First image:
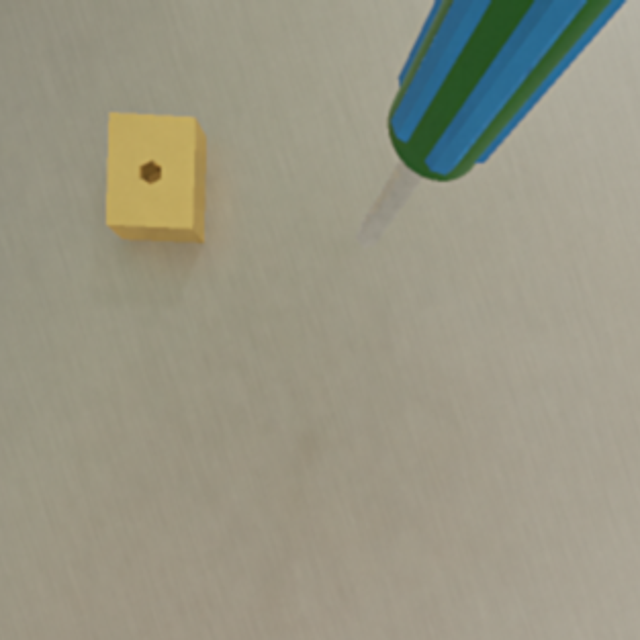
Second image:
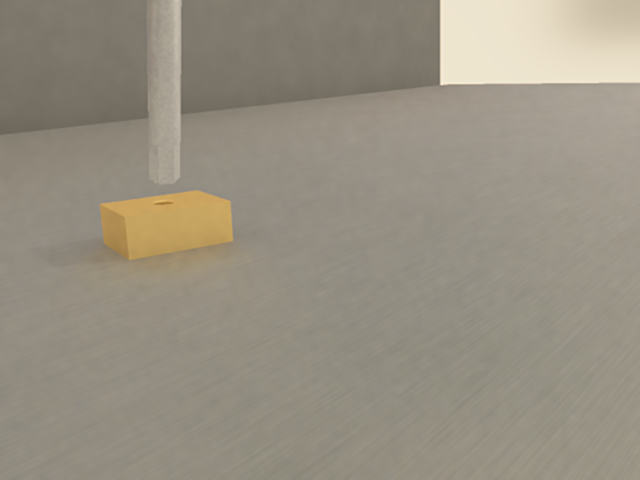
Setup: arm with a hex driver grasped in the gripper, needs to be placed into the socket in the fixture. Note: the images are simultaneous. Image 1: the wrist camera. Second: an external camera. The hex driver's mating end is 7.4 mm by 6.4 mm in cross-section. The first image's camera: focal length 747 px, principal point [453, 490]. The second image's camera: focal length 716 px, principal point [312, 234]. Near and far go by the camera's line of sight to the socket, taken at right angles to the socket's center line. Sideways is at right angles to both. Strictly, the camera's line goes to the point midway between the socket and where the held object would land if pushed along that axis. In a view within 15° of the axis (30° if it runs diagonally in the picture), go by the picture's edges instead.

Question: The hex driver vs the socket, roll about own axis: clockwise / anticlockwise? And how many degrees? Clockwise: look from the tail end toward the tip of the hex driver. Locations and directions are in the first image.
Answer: 15 degrees clockwise
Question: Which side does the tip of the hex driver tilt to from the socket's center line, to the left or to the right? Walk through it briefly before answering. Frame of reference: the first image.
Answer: Tip at [366, 237]
50 mm back along its center line: [407, 175]
If it were straight, that would be at [356, 167]
The difference has a component of 43.4 px to the right
At about 3.93 px/mm, that's 43.4 / 3.93 = 11.0 mm
Its tail end leans asin(11.0 / 50) = 13° that way, so its tip points to the left
=> Left
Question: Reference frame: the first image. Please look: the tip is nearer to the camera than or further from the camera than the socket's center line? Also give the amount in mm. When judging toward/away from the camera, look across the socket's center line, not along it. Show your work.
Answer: The first image: tip at [366, 237], socket at [150, 171]
The second image: tip at [164, 179], socket at [162, 202]
Let g be the gap along the axis, d the offset away from the first image's camera, and s the offset to the right in the first image
s ≈ 53.2 mm
In the first image it looks -49.3 mm out along the axis: 0.48 g + 0.86 d - 0.17 s = -49.3
In the second image it looks 5.5 mm out along the axis: 0.98 g + 0.14 d - 0.12 s = 5.5
Solving: g = 20.4 mm, d = -58.2 mm
=> 58.2 mm nearer
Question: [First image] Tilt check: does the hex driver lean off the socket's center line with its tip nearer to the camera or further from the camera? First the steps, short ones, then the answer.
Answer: Tip at [366, 237]
50 mm back along its center line: [407, 175]
If it were straight, that would be at [356, 167]
The difference has a component of 26.2 px nearer to the camera
At about 4.0 px/mm, that's 26.2 / 4.0 = 6.6 mm
Its tail end leans asin(6.6 / 50) = 8° that way, so its tip points further from the camera
=> Further
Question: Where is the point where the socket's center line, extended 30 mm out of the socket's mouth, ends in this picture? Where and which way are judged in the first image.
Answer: [115, 128]
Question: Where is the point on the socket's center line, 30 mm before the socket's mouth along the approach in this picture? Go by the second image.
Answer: [155, 117]
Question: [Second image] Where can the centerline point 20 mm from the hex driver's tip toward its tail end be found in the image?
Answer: [164, 100]
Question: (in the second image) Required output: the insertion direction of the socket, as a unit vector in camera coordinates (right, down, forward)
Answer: [0.04, 0.97, 0.24]
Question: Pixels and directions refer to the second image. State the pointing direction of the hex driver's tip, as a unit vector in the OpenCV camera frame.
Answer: [-0.09, 0.89, 0.45]
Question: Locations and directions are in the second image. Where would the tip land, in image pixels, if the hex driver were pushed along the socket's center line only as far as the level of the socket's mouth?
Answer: [171, 260]
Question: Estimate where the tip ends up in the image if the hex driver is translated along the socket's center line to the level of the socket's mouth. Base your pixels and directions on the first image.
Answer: [369, 257]
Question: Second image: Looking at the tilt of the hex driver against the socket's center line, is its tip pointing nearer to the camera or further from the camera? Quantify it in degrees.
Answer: 14 degrees further
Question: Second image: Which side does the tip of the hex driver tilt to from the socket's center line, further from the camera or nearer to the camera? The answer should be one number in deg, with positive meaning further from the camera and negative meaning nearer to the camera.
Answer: 14
